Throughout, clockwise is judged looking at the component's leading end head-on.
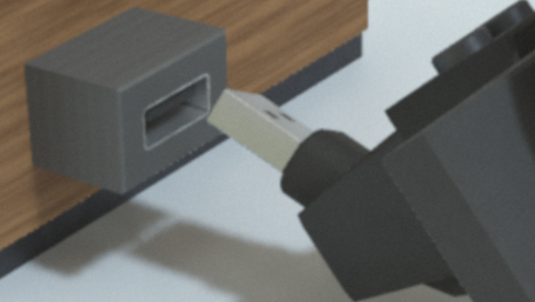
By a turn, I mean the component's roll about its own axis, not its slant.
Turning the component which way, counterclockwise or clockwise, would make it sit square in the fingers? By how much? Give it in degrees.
Clockwise, 29°
